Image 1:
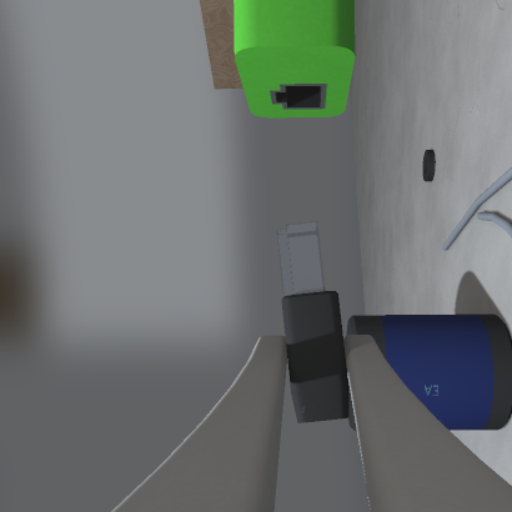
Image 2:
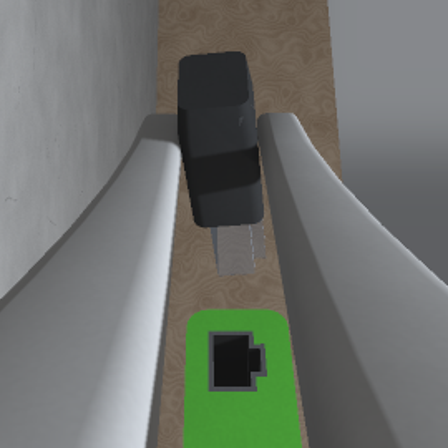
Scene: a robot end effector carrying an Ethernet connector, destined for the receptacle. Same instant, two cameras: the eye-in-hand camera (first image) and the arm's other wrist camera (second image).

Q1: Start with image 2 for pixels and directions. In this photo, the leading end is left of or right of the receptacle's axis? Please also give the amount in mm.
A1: right, 0.4 mm
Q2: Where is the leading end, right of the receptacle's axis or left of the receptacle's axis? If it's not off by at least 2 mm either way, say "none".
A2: none
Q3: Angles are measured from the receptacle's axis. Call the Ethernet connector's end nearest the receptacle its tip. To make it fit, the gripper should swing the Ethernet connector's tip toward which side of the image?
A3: Left
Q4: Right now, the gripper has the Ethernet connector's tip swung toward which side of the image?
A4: Right
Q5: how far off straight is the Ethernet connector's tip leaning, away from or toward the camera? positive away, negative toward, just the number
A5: +7°
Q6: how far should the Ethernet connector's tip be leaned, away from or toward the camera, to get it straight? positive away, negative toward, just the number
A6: -7°
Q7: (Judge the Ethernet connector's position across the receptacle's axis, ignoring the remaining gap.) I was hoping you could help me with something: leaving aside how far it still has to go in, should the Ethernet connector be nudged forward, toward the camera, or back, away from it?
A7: forward
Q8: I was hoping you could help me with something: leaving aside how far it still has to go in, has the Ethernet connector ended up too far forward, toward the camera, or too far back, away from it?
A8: back
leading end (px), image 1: (302, 229)
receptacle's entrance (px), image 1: (303, 97)
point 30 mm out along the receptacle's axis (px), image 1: (304, 240)
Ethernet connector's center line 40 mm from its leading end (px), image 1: (322, 414)
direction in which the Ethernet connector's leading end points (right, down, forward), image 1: [-0.11, -0.99, 0.10]
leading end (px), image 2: (235, 249)
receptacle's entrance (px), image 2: (231, 360)
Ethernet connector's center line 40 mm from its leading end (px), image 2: (213, 83)
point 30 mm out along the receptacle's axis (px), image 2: (233, 252)
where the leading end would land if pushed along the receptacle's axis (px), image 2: (234, 345)
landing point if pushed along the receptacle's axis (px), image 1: (301, 103)
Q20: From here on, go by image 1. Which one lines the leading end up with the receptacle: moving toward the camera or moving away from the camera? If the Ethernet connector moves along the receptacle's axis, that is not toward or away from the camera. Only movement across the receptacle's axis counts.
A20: toward
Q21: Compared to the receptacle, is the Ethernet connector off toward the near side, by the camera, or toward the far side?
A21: Toward the far side, 3.5 mm.
